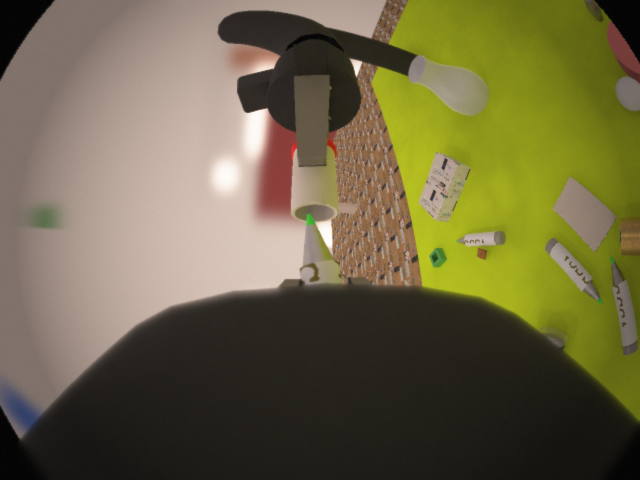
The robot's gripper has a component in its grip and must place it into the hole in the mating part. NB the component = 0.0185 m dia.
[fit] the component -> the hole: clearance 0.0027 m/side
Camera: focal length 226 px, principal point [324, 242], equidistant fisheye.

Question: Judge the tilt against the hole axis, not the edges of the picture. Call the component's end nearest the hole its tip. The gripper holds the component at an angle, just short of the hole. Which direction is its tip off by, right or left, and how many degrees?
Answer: Left, 9.6 degrees

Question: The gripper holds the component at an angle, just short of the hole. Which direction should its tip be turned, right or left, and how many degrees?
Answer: Right, 9.6 degrees

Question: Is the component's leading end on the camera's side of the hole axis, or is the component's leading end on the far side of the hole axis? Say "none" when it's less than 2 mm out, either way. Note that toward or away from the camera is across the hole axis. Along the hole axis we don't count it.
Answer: camera's side

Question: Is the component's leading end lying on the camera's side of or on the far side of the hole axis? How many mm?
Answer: 18.5 mm to the camera's side
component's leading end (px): [308, 214]
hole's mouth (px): [314, 213]
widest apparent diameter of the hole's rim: 40 px
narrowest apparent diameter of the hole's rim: 17 px
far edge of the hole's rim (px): [314, 221]
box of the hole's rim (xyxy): [294, 204, 334, 221]
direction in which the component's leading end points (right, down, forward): [-0.20, -0.93, 0.31]
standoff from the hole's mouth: 9.0 mm
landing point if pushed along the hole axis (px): [308, 198]
